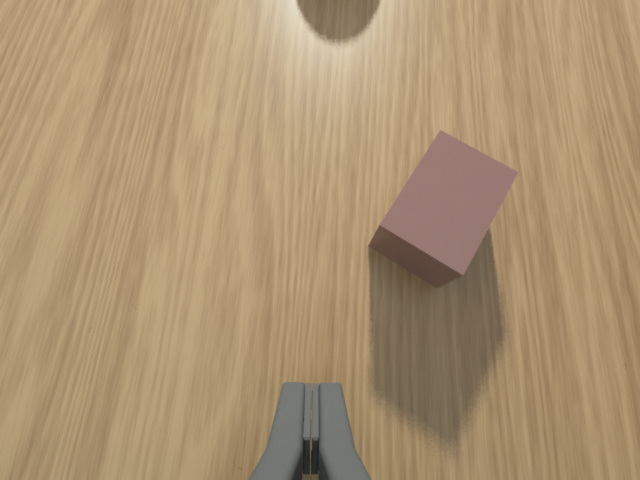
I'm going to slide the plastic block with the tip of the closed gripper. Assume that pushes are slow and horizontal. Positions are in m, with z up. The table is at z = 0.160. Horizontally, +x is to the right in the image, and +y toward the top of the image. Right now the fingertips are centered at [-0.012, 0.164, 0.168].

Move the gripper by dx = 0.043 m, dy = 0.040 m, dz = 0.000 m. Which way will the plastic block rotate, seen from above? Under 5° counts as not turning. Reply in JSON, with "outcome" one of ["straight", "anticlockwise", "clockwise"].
{"outcome": "anticlockwise"}
